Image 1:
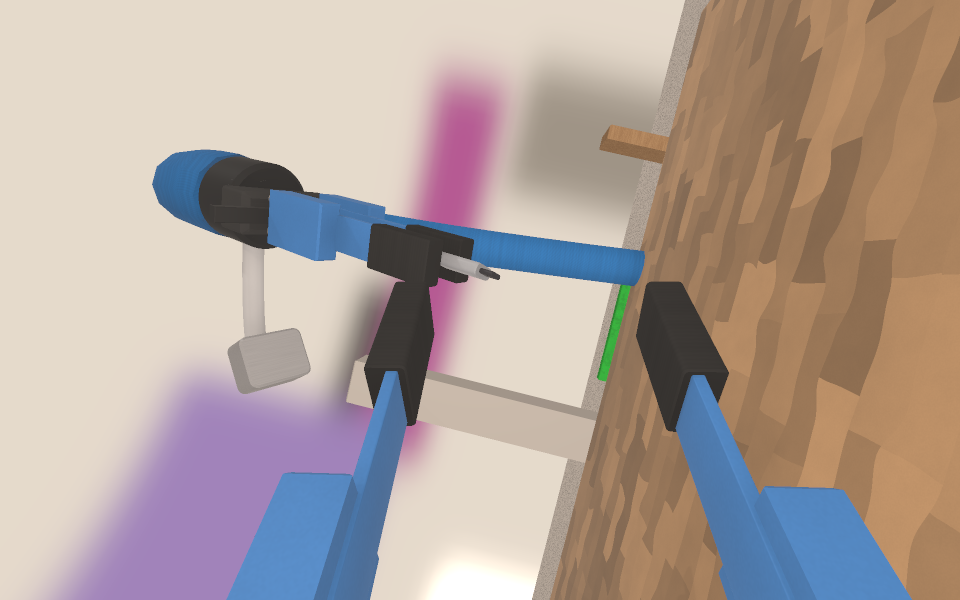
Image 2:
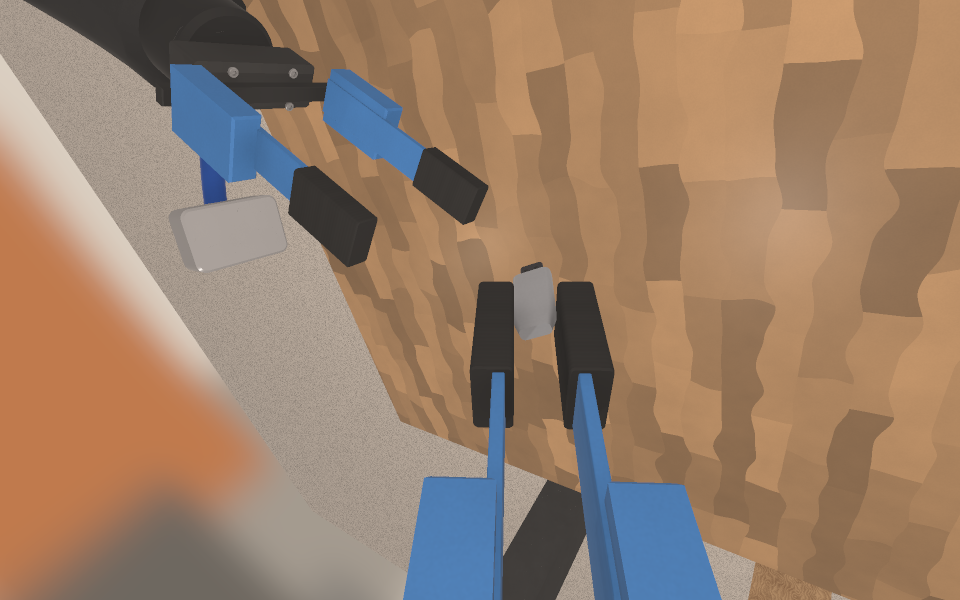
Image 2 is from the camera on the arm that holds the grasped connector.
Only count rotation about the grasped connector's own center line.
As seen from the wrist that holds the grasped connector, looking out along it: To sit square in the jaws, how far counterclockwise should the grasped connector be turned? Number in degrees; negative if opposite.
-20
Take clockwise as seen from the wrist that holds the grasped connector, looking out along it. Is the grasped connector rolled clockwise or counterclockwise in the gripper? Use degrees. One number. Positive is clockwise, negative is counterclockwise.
-20
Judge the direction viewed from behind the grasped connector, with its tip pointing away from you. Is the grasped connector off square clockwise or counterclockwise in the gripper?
counterclockwise
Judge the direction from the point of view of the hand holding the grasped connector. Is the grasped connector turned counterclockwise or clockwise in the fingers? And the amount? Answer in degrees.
counterclockwise, 20°
